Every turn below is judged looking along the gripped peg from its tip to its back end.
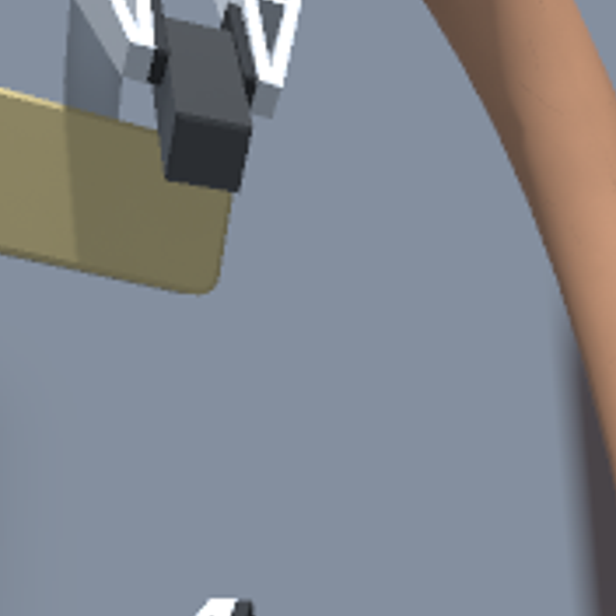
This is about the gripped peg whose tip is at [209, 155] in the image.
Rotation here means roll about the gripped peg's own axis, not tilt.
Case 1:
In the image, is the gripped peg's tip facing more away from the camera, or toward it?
Toward
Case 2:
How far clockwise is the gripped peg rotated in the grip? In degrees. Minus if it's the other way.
-5
